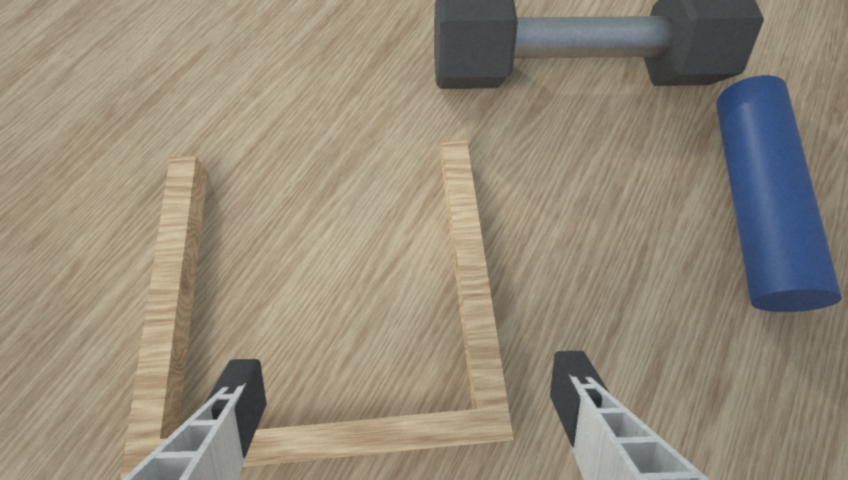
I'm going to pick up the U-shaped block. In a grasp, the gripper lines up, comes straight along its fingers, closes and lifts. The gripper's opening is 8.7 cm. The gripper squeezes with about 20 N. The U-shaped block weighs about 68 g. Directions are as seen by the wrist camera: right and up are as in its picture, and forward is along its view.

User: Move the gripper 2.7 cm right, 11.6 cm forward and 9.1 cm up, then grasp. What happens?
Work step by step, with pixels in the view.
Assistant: Open fingertips: [385, 150] and [543, 149]
Their height above the table: 2.8 cm
Way in: clear.
Between the pads: nothing. They close 0.9 cm to the side of it.
Answer: The fingers miss it, and close on air.
